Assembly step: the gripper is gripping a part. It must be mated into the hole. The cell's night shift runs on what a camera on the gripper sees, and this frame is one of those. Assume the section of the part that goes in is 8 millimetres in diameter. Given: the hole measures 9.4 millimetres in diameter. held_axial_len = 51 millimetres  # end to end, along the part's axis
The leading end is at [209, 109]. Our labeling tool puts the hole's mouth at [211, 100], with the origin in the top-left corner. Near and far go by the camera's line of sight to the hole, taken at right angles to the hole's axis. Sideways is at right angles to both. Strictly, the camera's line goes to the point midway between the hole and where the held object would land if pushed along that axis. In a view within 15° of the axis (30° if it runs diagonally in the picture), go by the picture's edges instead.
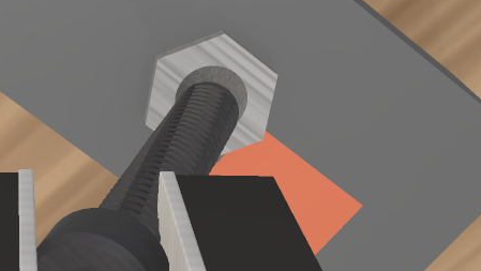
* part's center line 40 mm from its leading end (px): [121, 244]
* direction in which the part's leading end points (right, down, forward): [0.36, -0.31, 0.88]
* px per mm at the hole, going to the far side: 7.2
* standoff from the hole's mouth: 3.4 mm

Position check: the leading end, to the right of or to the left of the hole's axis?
left

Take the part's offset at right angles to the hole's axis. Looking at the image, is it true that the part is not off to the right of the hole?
Yes

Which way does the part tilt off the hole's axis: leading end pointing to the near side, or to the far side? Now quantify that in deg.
far side, 10 degrees

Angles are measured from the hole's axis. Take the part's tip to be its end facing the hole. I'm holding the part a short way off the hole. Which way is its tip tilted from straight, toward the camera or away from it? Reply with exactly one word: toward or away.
away

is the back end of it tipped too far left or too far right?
left

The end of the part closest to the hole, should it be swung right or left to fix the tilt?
It should be swung left.
